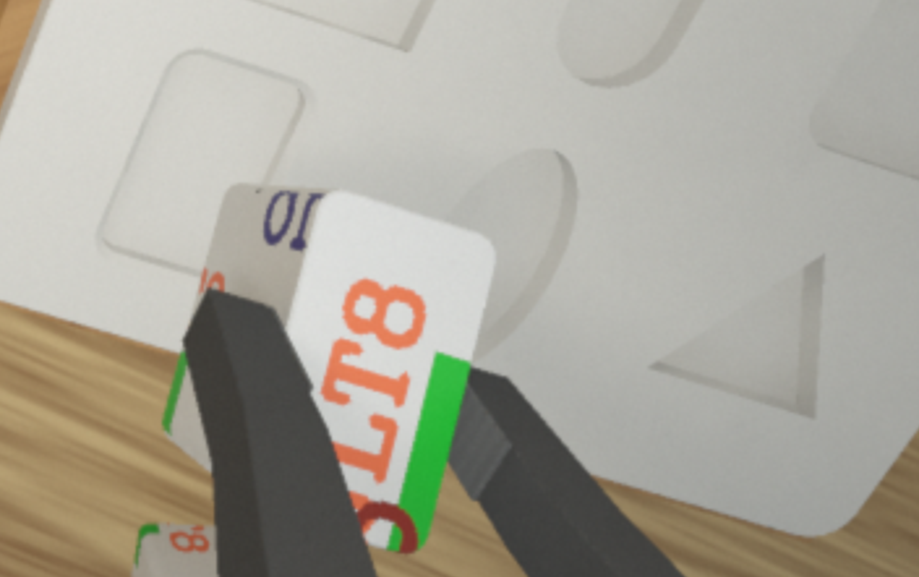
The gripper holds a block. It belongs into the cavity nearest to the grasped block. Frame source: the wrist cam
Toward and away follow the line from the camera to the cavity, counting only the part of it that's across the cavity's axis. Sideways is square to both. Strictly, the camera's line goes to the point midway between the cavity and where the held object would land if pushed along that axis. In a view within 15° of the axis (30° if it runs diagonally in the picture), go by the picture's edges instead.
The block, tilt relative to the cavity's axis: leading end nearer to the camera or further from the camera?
further

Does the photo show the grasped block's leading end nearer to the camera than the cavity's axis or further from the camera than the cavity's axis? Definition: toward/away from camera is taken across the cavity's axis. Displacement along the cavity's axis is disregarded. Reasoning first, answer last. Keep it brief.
Leading end at (266, 328), cavity at (203, 174)
Gap along the axis ≈ 54.4 mm
Pushed straight in, it lands at (195, 196)
Its miss has a component of 15.6 px further from the camera
Scale that way ≈ 3.99 px/mm
Offset = 15.6 / 3.99 = 3.9 mm
So: further

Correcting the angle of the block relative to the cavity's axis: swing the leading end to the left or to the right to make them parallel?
right

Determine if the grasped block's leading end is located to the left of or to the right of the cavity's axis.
left

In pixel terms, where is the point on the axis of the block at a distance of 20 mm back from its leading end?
(315, 347)

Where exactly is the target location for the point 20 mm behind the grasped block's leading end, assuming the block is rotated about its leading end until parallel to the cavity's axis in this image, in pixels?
(302, 395)

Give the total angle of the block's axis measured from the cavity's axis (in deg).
24
